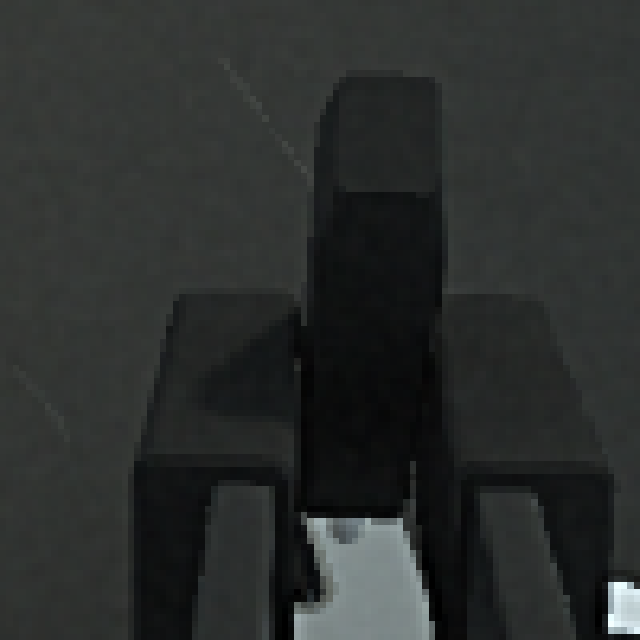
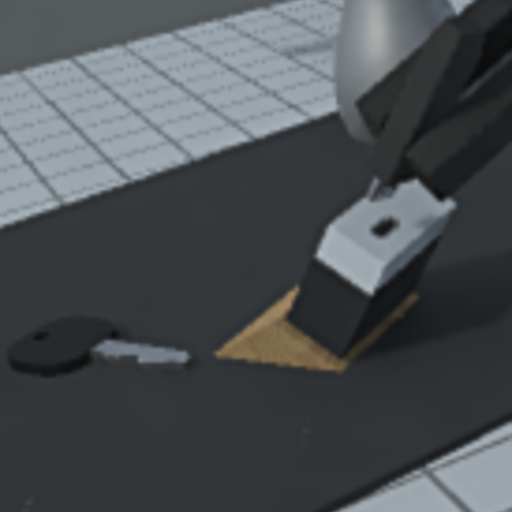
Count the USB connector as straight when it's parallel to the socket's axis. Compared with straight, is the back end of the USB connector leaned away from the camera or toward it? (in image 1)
Toward the camera
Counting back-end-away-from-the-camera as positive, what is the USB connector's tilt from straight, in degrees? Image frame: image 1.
-4 degrees
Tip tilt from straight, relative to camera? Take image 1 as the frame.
4° away from the camera.
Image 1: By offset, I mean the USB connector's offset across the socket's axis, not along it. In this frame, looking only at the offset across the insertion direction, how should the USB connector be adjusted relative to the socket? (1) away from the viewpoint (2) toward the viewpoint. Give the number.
2
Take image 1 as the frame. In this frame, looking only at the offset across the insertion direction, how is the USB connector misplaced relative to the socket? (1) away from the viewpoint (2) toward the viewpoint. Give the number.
1
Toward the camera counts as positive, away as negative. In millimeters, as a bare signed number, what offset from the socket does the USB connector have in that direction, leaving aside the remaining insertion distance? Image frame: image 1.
-1.7
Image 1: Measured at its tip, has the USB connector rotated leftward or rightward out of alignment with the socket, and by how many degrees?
Leftward, 2°
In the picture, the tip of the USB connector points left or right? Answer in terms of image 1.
left
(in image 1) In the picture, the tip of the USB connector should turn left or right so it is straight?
right
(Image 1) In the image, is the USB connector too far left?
No
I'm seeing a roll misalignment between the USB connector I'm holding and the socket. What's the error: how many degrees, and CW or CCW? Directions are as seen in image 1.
16° CW
